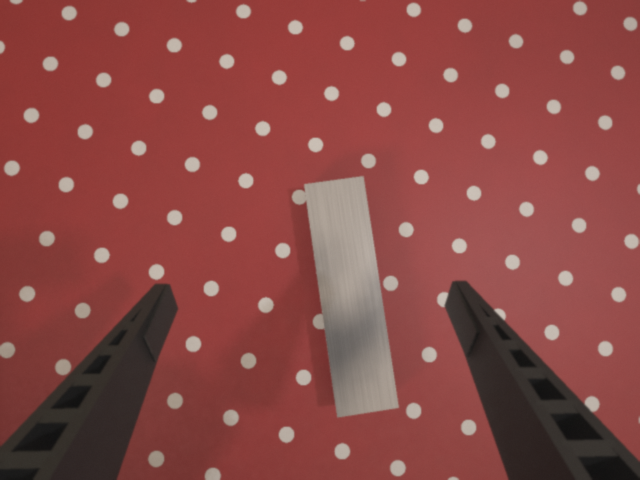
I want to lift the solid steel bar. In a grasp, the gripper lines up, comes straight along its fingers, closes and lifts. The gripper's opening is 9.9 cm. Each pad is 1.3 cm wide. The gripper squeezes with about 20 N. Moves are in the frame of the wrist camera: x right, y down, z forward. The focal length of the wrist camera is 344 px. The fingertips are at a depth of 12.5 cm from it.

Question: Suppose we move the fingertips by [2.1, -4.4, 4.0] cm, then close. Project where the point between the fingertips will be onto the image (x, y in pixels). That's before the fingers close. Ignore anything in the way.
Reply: [358, 189]

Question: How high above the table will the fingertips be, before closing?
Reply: 5.1 cm

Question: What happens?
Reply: The fingers miss it, and close on air.

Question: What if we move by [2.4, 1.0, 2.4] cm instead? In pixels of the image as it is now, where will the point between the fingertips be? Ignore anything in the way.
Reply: [369, 309]

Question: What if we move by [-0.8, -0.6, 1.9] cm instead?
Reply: [295, 272]

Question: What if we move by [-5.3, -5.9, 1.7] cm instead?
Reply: [183, 145]

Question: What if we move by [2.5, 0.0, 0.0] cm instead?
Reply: [381, 294]
